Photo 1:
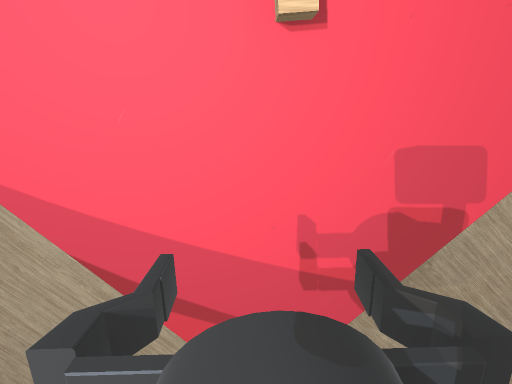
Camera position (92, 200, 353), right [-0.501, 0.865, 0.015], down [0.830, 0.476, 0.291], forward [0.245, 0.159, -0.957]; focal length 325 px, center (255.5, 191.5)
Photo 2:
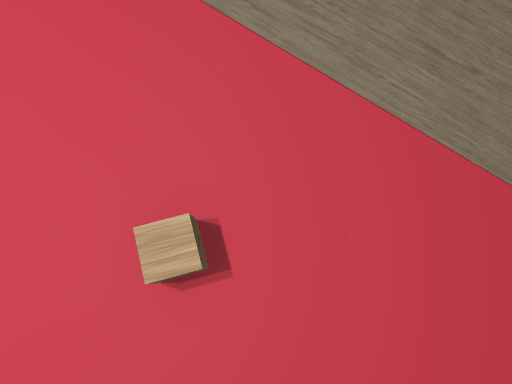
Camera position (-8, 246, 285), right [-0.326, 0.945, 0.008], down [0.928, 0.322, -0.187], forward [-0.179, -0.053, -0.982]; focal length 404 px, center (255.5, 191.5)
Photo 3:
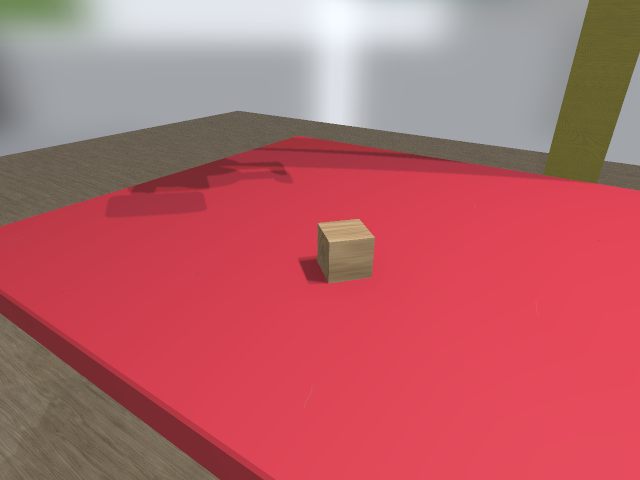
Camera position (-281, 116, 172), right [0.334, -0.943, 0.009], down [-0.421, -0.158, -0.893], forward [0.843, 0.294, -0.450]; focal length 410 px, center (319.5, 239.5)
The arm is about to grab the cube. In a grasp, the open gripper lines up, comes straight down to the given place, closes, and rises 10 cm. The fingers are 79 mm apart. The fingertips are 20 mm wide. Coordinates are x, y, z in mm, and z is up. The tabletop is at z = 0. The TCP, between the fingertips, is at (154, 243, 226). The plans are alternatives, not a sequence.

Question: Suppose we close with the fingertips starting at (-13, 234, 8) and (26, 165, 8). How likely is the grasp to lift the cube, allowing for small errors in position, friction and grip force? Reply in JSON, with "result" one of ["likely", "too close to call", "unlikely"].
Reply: {"result": "likely"}

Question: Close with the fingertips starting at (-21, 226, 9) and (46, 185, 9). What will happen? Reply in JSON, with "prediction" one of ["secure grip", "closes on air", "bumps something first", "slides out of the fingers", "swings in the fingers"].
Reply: {"prediction": "slides out of the fingers"}

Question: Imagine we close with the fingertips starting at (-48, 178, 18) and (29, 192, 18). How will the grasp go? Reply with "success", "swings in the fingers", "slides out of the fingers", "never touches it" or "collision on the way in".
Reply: success

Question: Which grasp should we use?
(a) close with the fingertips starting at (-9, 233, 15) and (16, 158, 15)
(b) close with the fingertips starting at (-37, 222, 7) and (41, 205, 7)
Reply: (a)

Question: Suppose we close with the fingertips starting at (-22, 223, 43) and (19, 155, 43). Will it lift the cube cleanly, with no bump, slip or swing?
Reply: No

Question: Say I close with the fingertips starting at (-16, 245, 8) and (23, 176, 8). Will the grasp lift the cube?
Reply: Yes.

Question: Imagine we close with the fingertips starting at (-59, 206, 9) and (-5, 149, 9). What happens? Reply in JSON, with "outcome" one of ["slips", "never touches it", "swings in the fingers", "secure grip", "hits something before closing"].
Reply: {"outcome": "never touches it"}

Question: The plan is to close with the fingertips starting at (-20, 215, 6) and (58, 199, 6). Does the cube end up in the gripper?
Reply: No.

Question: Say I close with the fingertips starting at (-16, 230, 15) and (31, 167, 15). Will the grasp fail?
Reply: No

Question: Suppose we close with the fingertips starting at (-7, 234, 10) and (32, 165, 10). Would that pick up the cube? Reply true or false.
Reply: true
